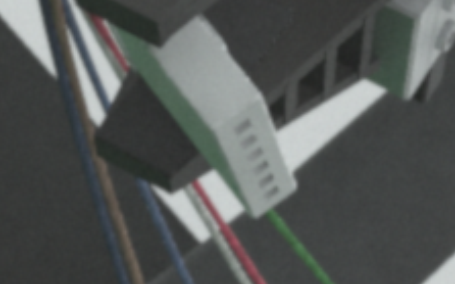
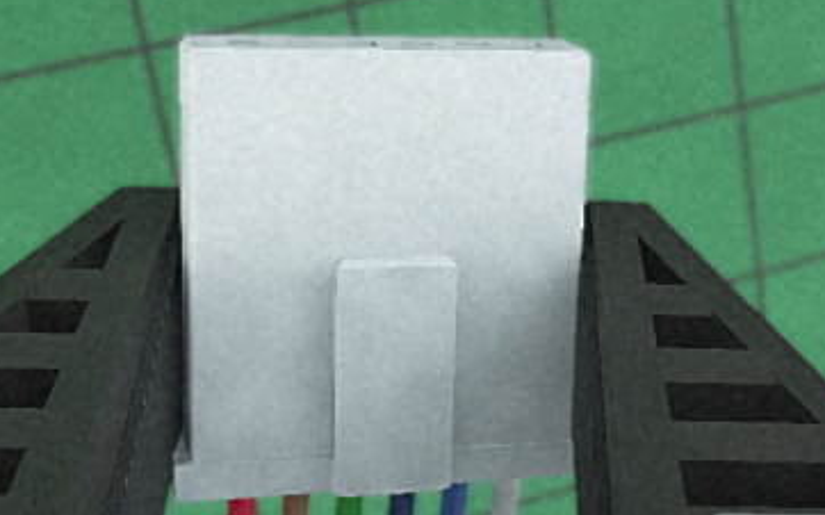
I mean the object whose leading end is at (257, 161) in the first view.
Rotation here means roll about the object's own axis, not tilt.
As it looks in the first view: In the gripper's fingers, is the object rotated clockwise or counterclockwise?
counterclockwise
